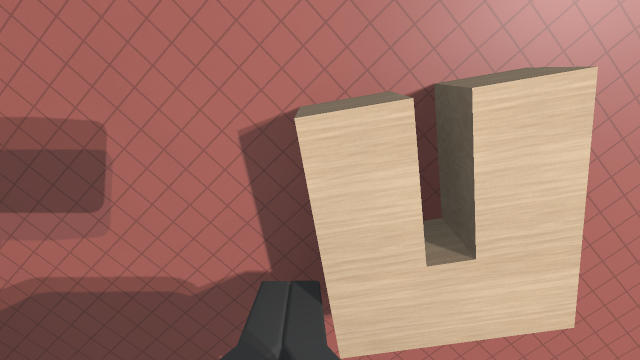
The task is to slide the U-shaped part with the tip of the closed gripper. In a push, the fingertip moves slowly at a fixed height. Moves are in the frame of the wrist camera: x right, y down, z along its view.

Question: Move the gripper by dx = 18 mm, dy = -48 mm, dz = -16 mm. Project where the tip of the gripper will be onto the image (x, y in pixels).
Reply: (347, 154)

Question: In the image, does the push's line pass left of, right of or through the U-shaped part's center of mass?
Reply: Left of it

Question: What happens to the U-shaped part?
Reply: It slides, and turns clockwise by about 20° (seen from above).
